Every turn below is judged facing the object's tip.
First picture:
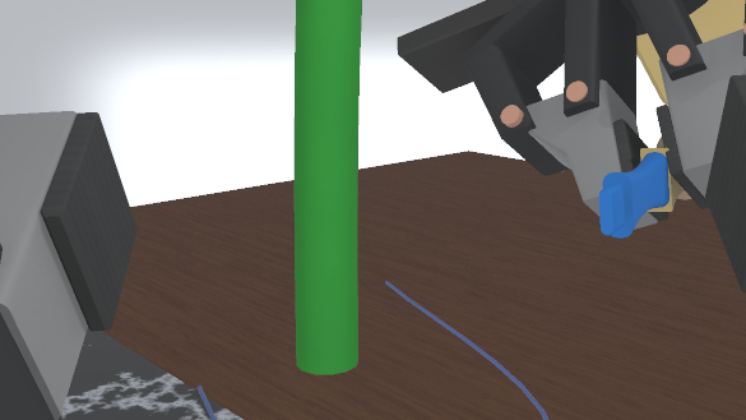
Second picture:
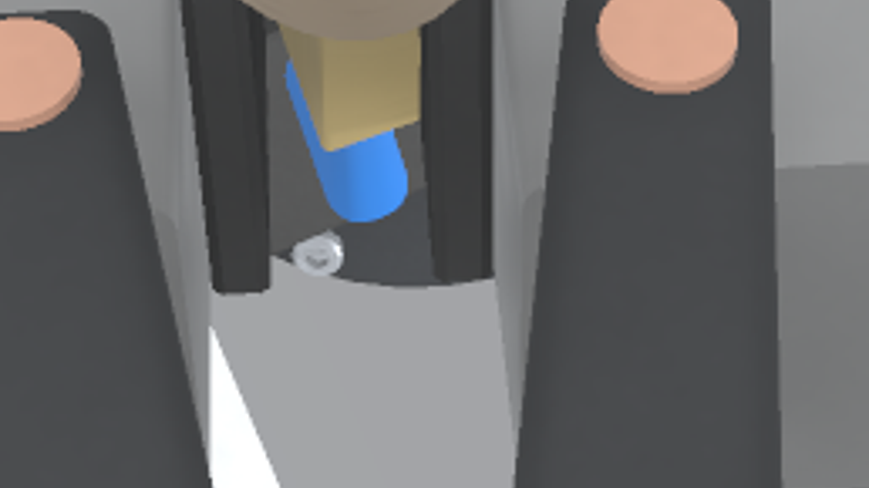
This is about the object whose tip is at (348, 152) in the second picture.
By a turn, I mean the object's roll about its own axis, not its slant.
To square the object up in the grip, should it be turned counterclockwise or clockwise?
counterclockwise
